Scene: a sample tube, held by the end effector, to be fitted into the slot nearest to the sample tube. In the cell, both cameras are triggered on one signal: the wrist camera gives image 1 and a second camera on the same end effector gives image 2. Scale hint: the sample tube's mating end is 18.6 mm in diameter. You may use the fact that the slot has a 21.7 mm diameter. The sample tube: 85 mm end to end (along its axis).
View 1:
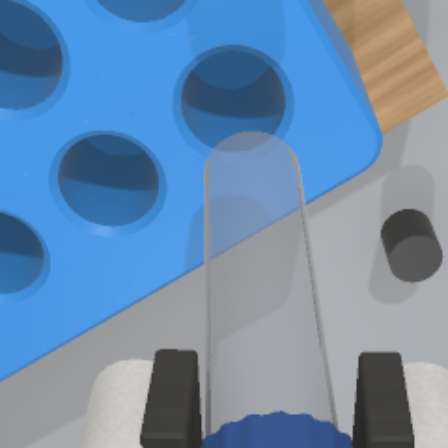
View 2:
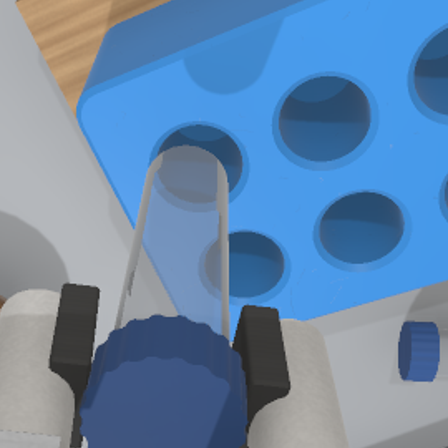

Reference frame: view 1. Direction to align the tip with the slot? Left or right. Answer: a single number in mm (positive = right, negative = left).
-2.6

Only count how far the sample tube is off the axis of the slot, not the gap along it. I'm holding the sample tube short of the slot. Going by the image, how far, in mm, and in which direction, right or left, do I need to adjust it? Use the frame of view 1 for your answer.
2.6 mm, left

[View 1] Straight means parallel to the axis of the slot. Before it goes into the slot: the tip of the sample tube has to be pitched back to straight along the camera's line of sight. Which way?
Away from the lens

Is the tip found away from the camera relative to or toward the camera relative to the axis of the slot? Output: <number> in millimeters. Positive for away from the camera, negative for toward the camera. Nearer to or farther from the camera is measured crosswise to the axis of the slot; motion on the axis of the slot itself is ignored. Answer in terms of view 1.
5.7

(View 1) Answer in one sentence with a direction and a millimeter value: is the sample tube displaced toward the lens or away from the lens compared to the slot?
It is displaced 5.7 mm away from the lens.
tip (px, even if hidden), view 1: (252, 172)
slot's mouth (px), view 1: (233, 106)
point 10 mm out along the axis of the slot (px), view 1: (234, 126)
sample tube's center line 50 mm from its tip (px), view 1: (265, 346)
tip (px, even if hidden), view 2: (186, 183)
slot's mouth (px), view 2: (198, 168)
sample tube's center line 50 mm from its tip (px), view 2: (175, 295)
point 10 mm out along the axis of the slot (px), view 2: (197, 188)
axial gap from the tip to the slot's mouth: 18.8 mm
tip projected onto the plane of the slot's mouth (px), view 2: (190, 146)
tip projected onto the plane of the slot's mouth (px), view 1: (248, 132)

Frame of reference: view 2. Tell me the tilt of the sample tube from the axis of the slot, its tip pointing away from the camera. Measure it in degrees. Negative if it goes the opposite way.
6

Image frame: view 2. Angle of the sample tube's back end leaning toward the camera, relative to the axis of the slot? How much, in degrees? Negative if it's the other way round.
6
